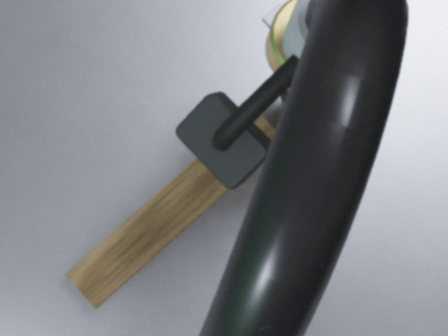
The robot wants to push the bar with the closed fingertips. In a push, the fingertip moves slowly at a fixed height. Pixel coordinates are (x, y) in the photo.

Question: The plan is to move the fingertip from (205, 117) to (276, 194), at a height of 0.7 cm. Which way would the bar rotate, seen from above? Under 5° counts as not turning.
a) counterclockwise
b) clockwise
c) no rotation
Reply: b
